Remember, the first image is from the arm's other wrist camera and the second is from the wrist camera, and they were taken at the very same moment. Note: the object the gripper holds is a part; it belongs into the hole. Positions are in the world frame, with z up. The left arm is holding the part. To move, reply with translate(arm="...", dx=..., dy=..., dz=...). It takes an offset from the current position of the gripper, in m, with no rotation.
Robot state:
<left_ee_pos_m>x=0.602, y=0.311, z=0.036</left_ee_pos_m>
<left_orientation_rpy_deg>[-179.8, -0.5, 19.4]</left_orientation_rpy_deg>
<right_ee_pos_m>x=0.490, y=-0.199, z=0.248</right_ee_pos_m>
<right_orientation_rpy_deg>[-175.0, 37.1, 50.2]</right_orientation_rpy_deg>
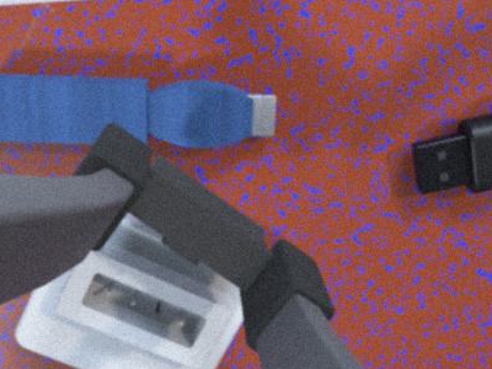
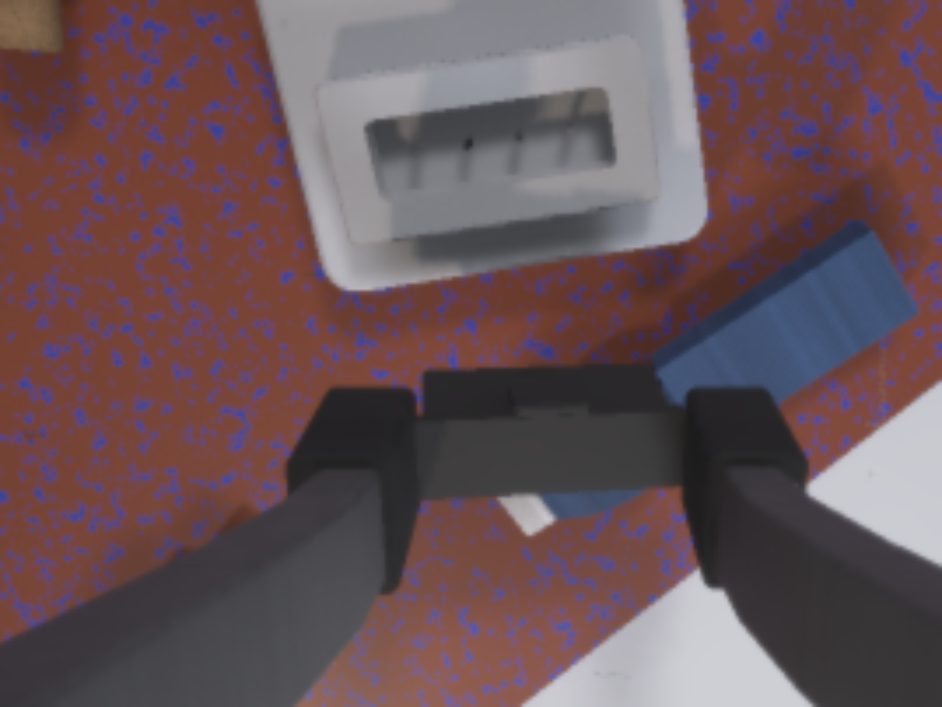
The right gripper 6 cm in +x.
translate(arm="right", dx=0.060, dy=0.000, dz=0.000)
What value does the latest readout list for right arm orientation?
[-175.0, 37.1, 50.2]
